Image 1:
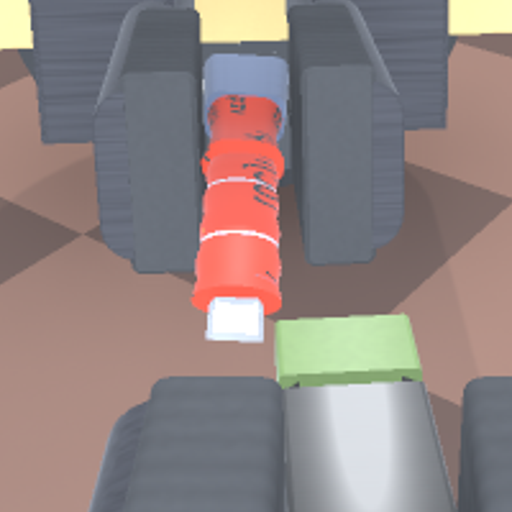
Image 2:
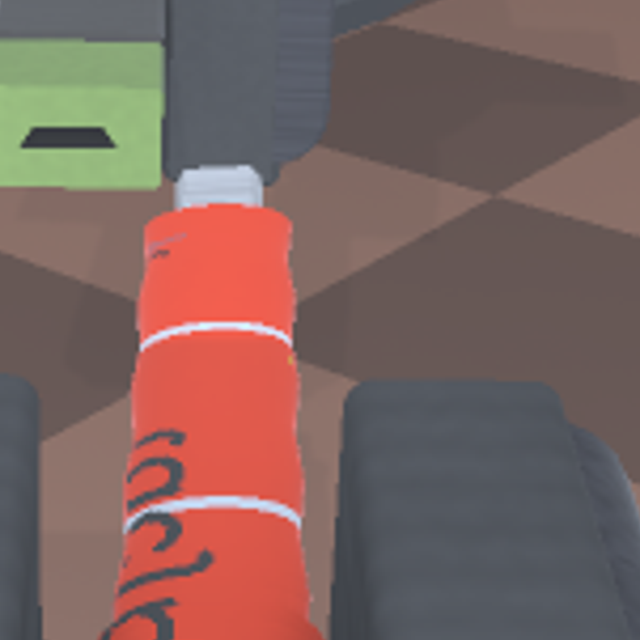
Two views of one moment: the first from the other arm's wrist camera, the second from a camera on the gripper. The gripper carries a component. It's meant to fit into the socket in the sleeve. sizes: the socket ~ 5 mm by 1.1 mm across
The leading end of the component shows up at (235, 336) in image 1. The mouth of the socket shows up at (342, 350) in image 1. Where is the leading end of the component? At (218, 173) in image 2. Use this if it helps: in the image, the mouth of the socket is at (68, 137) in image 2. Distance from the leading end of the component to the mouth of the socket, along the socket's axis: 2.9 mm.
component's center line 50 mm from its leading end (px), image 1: (245, 108)
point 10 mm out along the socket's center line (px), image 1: (330, 275)
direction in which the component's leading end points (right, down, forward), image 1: [0.06, 0.34, -0.94]
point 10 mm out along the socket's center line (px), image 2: (57, 227)
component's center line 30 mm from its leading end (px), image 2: (211, 597)
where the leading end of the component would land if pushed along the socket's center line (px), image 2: (217, 148)
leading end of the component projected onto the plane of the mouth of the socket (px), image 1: (235, 361)

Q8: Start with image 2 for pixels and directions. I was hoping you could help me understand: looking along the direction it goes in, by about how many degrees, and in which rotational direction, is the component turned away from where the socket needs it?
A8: 6° counterclockwise

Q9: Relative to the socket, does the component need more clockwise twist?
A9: Yes.

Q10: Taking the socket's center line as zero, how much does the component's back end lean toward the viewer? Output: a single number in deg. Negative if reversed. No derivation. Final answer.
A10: -5

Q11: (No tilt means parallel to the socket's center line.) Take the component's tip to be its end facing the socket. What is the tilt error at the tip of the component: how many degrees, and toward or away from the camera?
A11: 5° toward the camera

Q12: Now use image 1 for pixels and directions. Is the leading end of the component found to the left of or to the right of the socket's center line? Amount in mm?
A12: left, 7.4 mm

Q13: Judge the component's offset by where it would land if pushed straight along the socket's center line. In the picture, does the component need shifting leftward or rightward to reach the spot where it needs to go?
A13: It needs shifting rightward.

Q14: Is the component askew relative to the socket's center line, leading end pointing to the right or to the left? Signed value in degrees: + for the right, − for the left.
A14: -1
